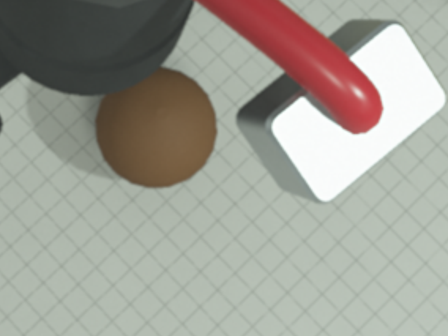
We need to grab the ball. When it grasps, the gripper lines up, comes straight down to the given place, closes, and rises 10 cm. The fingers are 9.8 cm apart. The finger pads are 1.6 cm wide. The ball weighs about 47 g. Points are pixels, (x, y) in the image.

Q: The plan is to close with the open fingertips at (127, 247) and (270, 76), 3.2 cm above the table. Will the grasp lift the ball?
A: No
